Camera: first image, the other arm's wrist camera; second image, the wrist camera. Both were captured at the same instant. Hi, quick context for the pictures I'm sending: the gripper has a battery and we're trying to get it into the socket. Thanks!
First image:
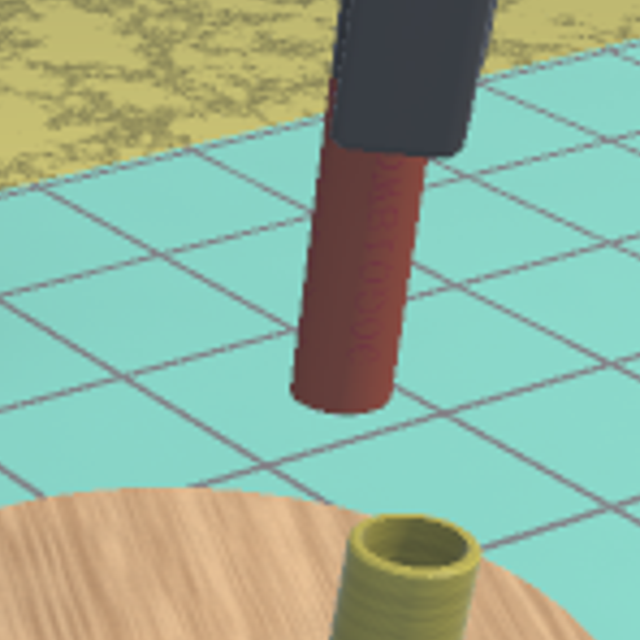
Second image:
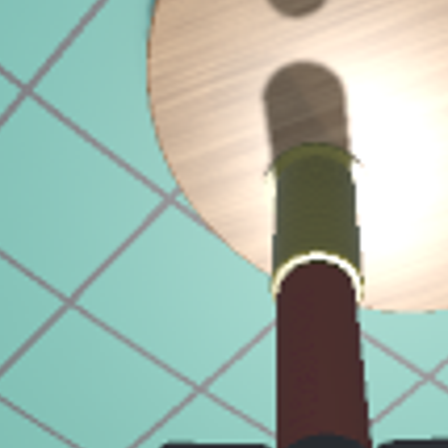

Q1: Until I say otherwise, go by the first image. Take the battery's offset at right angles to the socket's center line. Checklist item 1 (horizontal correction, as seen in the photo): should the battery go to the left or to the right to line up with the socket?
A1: Right

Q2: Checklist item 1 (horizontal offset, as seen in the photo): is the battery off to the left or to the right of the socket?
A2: Left

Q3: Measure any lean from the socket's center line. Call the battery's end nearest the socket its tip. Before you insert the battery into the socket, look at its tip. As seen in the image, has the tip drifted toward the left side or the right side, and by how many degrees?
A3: The right side, 2 degrees

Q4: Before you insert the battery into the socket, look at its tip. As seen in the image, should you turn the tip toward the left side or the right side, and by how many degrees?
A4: The left side, 2 degrees
